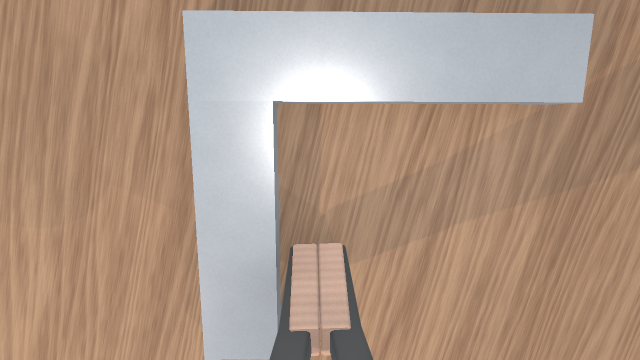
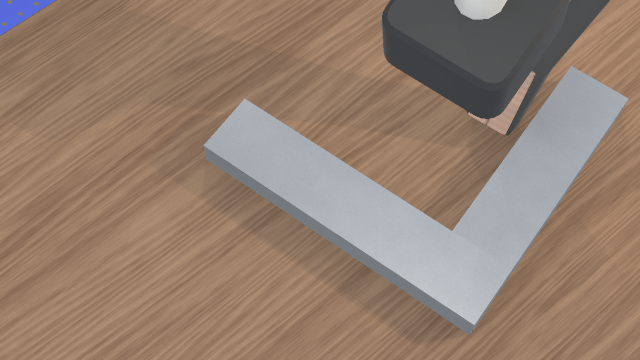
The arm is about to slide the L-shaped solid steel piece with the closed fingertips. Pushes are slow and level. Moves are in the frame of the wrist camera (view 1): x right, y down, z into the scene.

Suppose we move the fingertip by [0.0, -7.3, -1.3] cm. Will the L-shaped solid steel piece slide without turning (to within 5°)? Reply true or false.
true
